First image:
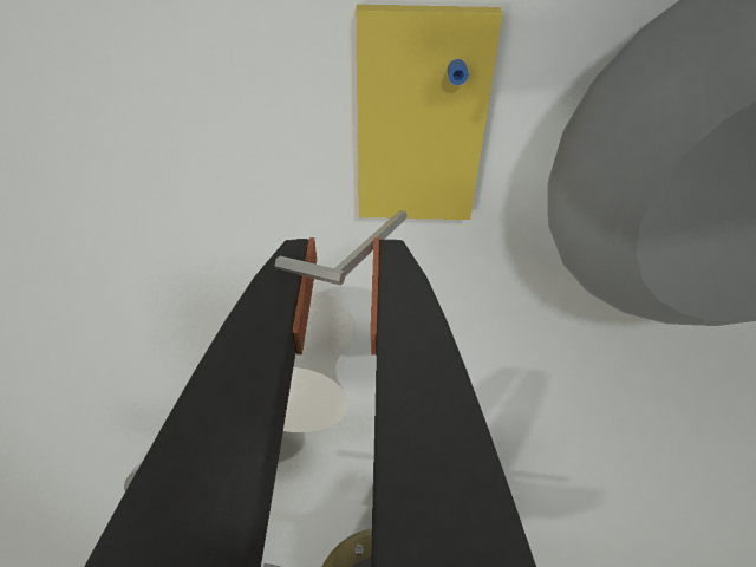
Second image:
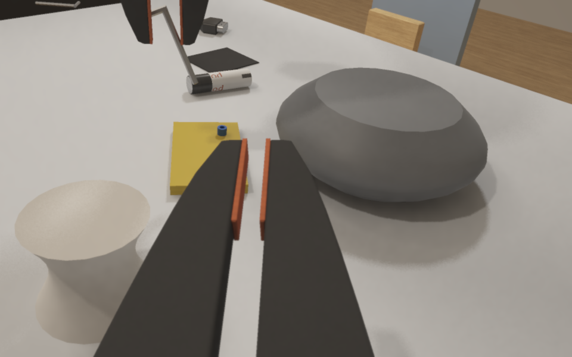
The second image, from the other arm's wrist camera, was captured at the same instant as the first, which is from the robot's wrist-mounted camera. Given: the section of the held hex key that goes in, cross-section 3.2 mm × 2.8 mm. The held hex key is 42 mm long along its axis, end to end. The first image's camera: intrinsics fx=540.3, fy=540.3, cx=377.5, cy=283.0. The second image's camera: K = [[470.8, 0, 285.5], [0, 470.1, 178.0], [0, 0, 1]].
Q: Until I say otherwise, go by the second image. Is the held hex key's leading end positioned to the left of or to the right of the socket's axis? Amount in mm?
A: 15.5 mm left
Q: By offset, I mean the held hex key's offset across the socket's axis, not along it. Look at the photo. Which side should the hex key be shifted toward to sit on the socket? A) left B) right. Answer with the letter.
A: B
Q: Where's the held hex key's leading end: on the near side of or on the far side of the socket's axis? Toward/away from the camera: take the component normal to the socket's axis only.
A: Near side
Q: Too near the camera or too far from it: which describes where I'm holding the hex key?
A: Too near the camera.
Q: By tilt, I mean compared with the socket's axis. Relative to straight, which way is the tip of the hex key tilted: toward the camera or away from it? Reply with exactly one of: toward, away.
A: toward
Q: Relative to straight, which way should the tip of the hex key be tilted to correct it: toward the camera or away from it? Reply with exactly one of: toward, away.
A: away
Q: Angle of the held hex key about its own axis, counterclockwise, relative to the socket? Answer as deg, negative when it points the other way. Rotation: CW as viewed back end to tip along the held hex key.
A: 1
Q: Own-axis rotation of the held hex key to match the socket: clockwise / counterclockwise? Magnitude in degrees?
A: 1° clockwise
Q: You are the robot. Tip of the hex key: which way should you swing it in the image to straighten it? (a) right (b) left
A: b
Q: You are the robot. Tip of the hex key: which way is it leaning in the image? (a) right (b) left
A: a
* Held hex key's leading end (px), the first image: [402, 215]
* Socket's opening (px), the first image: [458, 75]
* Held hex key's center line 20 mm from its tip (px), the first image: [373, 241]
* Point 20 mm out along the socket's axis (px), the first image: [465, 103]
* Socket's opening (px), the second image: [222, 127]
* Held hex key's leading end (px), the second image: [195, 83]
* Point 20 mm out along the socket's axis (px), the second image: [222, 98]
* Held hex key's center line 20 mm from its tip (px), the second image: [180, 48]
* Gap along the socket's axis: 39.6 mm
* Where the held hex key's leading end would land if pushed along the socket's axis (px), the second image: [196, 146]
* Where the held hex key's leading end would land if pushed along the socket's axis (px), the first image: [400, 145]
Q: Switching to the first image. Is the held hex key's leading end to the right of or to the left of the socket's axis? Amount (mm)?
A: 20.4 mm left
